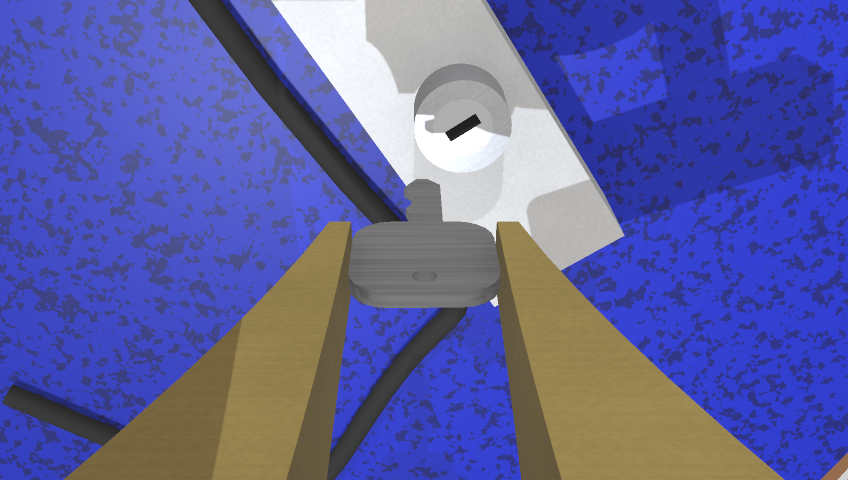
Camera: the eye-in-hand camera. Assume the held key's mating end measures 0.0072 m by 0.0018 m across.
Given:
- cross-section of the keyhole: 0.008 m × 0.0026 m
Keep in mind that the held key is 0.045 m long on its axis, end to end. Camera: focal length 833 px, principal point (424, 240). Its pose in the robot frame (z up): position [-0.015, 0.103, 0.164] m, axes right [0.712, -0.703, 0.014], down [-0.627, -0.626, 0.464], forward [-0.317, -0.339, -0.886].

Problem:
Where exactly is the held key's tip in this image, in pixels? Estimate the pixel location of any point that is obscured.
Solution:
(421, 183)

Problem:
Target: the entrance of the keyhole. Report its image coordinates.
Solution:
(463, 127)

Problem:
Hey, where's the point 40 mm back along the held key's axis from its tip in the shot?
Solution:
(424, 283)

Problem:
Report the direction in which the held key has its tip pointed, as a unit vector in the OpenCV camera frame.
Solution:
[-0.01, -0.46, 0.89]

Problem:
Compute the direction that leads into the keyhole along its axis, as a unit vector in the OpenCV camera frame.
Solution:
[-0.01, -0.46, 0.89]

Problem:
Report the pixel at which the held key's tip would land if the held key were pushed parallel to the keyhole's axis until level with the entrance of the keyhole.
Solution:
(420, 148)

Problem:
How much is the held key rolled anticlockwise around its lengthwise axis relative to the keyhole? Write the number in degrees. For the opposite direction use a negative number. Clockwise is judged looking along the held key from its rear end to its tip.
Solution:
-33.2

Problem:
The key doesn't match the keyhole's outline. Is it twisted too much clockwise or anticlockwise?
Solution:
clockwise

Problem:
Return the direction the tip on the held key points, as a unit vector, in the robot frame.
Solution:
[0.00, 0.00, -1.00]

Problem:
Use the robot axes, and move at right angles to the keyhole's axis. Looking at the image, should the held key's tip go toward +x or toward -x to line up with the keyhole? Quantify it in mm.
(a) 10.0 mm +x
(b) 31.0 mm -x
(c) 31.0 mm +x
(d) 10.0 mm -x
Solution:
a

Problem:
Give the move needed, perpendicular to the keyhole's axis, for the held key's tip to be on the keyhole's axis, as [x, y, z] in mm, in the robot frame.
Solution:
[10.0, -3.2, 0.0]

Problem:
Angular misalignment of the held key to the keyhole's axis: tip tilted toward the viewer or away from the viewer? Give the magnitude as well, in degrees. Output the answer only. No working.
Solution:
0.0°

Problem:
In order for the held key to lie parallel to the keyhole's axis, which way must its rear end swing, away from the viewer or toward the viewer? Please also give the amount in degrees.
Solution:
0.0°

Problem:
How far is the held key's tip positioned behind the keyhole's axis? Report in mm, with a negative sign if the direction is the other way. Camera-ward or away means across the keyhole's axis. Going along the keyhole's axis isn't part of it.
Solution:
3.9

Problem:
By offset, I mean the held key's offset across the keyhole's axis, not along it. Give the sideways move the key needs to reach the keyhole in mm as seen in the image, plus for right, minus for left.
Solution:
+9.8 mm

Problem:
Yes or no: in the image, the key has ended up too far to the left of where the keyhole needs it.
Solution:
Yes
